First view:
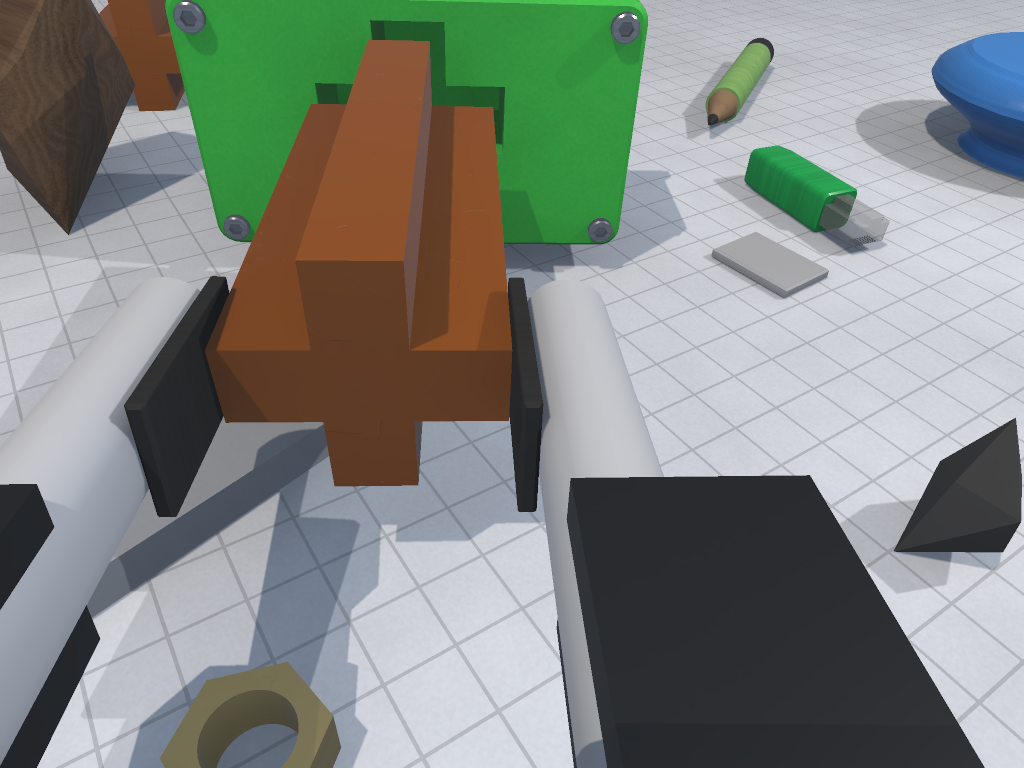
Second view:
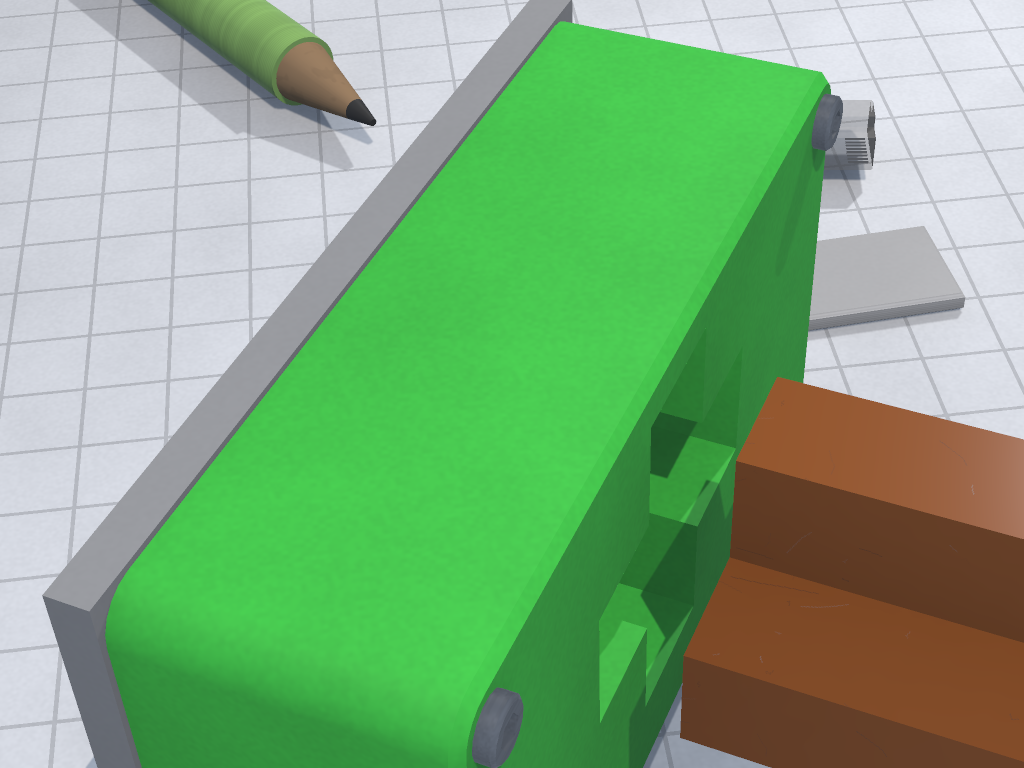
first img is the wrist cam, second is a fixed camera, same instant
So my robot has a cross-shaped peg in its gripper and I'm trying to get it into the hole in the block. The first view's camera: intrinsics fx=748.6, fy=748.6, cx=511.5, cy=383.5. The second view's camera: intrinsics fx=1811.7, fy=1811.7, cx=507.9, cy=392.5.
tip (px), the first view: (404, 133)
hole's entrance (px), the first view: (412, 119)
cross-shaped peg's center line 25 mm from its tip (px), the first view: (396, 181)
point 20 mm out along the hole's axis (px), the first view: (407, 154)
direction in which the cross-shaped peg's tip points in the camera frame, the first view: [-0.05, -0.65, 0.76]
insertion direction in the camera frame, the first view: [-0.05, -0.65, 0.76]
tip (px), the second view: (746, 556)
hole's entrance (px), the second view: (674, 525)
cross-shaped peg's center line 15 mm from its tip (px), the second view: (883, 596)
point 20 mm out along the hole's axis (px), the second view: (852, 576)
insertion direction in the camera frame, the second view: [-0.91, -0.25, 0.32]
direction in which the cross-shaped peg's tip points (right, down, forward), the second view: [-0.91, -0.25, 0.32]
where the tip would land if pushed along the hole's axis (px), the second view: (670, 534)
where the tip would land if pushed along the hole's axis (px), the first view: (406, 119)
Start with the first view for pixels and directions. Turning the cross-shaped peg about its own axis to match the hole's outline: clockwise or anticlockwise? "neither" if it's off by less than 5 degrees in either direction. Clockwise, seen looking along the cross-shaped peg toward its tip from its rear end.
neither
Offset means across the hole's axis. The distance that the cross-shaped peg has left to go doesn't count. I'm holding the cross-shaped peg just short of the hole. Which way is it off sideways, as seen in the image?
Left.
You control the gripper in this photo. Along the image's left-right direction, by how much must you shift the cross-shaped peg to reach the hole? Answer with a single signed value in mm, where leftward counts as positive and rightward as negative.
-1.4 mm
